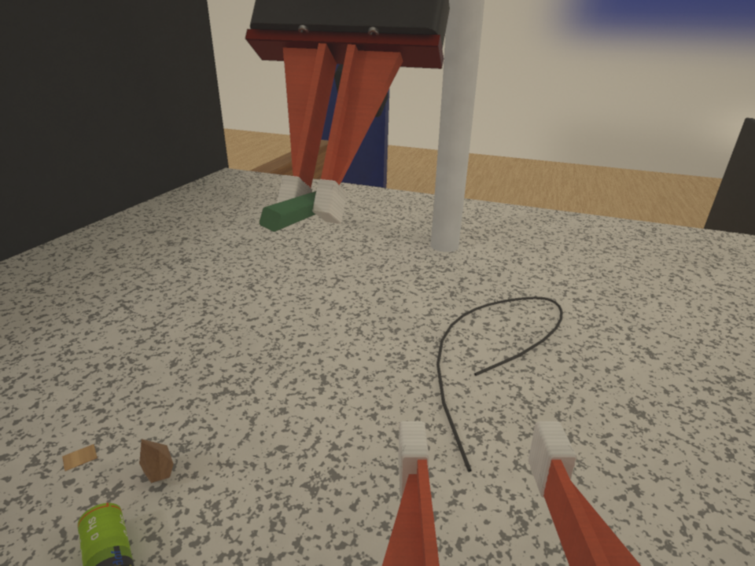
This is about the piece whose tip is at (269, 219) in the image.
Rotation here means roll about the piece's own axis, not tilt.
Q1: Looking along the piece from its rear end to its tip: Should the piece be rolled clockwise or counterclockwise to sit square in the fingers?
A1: clockwise
